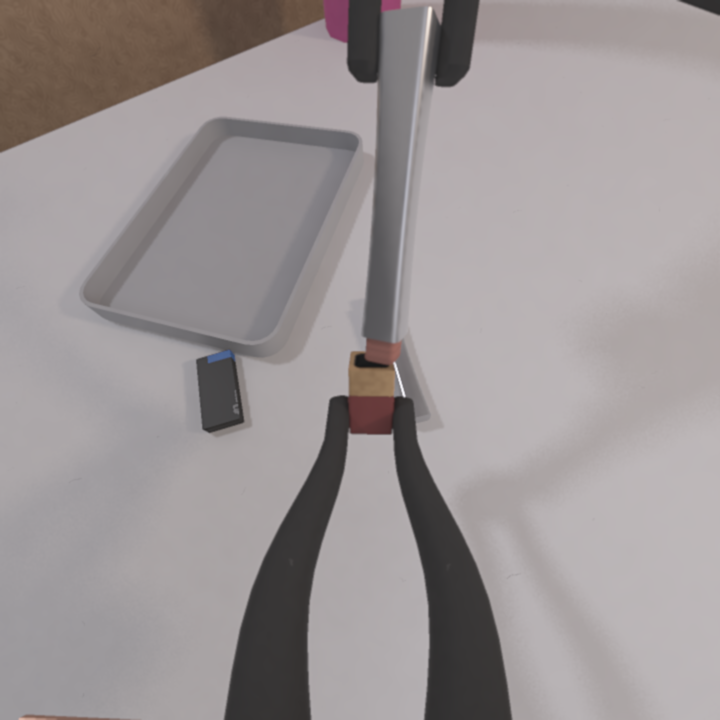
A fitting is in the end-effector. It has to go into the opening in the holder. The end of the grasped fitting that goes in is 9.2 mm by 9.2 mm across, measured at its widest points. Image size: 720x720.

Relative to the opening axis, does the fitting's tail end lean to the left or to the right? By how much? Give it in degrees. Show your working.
Leading end at [382, 357]
50 mm back along its center line: [398, 176]
If it were straight, that would be at [387, 176]
The difference has a component of 10.7 px to the right
At about 3.99 px/mm, that's 10.7 / 3.99 = 2.7 mm
Its tail end leans asin(2.7 / 50) = 3° that way, so its leading end points to the left
Answer: Right, 3°
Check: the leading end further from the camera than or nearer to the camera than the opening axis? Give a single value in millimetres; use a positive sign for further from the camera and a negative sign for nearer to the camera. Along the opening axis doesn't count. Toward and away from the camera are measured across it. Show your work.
Leading end at [382, 357], opening at [371, 360]
Gap along the axis ≈ 2.3 mm
Pushed straight in, it lands at [382, 364]
Its miss has a component of 3.3 px nearer to the camera
Scale that way ≈ 1.39 px/mm
Offset = 3.3 / 1.39 = 2.4 mm
Answer: -2.4
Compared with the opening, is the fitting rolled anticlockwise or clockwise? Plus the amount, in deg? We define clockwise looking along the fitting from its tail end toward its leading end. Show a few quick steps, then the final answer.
Across its leading end, its midline runs from [369, 354] to [396, 360]
Matched to the opening, that would run from [368, 356] to [396, 358]
So it's rolled about 21° clockwise
Answer: Clockwise, 21°
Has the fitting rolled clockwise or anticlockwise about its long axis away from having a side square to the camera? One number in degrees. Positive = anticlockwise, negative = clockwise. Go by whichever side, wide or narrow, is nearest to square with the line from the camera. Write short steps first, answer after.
Across its leading end, its midline runs from [369, 354] to [396, 360]
Square to the camera, that would run from [368, 356] to [396, 358]
So it's rolled about 17° clockwise
Answer: -17
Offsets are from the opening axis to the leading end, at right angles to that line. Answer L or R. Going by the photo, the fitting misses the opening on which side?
R
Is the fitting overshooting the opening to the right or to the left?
right
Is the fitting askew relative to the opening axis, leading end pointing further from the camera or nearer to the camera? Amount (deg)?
Nearer, 2°
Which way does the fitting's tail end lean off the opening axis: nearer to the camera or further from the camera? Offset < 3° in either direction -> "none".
none
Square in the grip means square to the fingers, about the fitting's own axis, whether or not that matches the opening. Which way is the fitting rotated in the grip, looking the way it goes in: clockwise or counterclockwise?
clockwise
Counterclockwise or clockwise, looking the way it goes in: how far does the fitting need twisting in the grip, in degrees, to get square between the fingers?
counterclockwise, 20 degrees
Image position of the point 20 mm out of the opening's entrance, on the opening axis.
[372, 299]
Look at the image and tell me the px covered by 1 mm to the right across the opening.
3.1
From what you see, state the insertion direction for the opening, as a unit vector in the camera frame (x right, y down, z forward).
[0.00, 0.90, 0.43]
